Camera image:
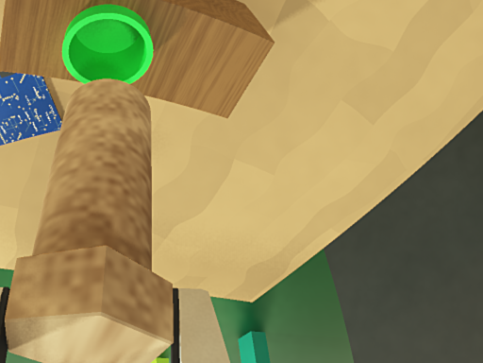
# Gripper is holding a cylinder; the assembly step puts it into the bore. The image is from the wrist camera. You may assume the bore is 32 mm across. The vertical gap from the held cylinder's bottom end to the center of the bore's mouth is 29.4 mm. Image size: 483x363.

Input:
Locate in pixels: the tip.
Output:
(108, 114)
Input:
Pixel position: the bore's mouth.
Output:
(107, 52)
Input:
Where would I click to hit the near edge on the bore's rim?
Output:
(107, 18)
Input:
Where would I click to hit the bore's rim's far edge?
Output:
(107, 84)
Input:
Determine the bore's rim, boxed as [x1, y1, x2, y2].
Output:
[68, 19, 146, 83]
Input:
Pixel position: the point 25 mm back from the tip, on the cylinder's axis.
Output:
(103, 158)
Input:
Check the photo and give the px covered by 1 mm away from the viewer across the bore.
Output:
2.0
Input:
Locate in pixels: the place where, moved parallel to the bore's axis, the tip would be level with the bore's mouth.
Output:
(108, 76)
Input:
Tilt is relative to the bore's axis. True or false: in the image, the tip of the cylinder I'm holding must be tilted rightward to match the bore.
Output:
False
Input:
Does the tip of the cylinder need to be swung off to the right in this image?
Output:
No.
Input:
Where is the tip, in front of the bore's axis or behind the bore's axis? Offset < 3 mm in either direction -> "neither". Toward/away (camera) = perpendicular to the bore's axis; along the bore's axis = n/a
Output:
behind
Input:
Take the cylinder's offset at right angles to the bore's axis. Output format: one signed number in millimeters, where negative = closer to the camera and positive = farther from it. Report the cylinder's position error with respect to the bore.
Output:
11.8
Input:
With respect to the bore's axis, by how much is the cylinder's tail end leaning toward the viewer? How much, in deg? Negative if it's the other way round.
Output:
+1
